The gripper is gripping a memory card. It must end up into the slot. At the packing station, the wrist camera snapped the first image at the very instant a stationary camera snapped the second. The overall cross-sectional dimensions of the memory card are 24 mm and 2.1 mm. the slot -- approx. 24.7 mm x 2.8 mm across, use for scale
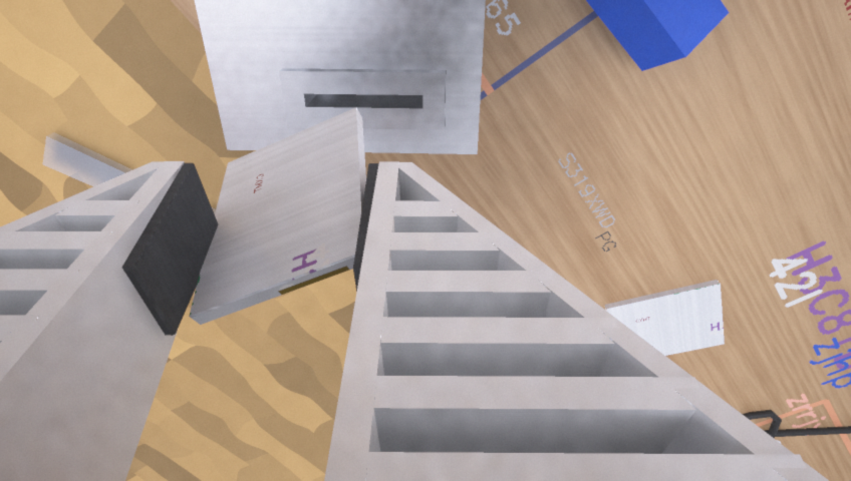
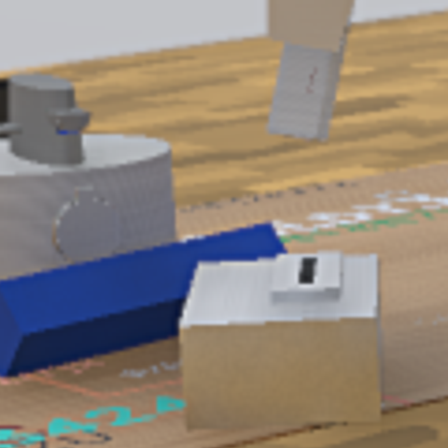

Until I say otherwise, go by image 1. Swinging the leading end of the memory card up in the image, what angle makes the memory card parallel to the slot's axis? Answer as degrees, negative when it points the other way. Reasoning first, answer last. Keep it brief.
Leading end at (293, 140)
30 mm back along its center line: (279, 278)
If it were straight, that would be at (219, 231)
The difference has a component of 53.5 px down in the image
At about 7.25 px/mm, that's 53.5 / 7.25 = 7.4 mm
Its tail end leans asin(7.4 / 30) = 14° that way, so its leading end points up in the image
=> -14
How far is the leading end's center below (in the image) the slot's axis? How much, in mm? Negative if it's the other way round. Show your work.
Leading end at (293, 140), slot at (363, 101)
Gap along the axis ≈ 24.7 mm
Pushed straight in, it lands at (327, 98)
Its miss has a component of 1.7 px up in the image
Scale that way ≈ 4.85 px/mm
Offset = 1.7 / 4.85 = 0.4 mm
=> -0.4
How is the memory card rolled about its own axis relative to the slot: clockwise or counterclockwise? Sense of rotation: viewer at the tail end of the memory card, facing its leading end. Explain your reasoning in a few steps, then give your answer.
Across its leading end, its midline runs from (232, 166) to (359, 111)
Matched to the slot, that would run from (219, 144) to (367, 135)
So it's rolled about 22° counterclockwise
=> Counterclockwise
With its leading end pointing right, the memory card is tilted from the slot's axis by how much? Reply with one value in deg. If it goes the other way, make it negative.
-10
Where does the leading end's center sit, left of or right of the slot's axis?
Left
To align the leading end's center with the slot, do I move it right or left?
Right
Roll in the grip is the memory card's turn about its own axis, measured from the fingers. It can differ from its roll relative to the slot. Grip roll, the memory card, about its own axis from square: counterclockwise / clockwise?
Counterclockwise
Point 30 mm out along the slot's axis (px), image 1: (332, 154)
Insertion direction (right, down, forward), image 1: [0.06, -0.52, 0.85]
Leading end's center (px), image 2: (295, 137)
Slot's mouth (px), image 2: (307, 270)
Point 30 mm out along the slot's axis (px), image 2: (297, 100)
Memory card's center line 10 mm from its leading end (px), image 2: (307, 79)
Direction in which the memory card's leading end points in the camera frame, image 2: [-0.20, 0.98, 0.04]
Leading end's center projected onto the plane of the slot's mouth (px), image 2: (304, 279)
